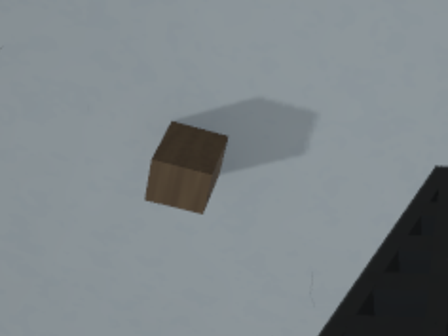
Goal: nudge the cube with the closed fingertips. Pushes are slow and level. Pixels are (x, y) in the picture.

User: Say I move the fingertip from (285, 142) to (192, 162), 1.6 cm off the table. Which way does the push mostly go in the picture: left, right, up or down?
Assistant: left

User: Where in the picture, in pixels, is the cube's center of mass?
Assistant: (187, 167)

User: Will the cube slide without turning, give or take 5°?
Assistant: No.
